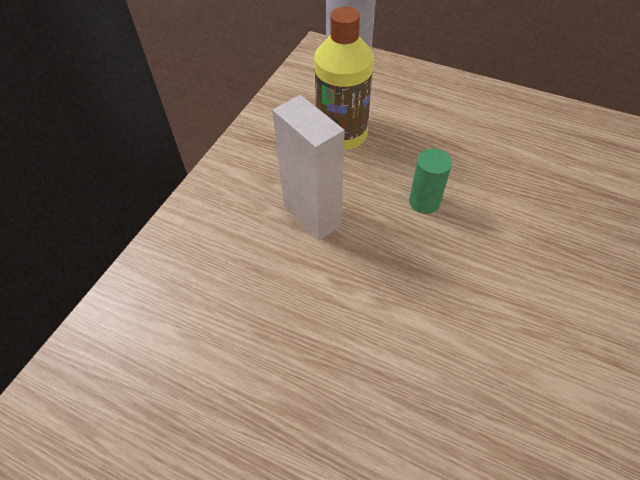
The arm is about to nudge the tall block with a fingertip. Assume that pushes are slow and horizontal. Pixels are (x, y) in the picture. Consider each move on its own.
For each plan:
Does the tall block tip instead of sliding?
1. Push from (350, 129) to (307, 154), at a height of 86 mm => Yes.
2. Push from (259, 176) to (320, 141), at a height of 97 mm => Yes.
